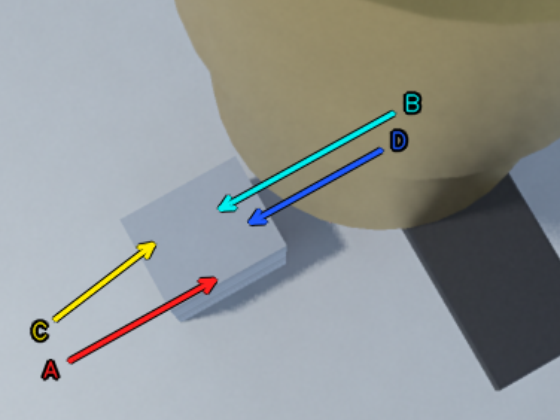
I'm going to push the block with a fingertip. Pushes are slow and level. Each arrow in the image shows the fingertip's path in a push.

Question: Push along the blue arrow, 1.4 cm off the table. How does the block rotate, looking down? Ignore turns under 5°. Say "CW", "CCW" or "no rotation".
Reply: no rotation
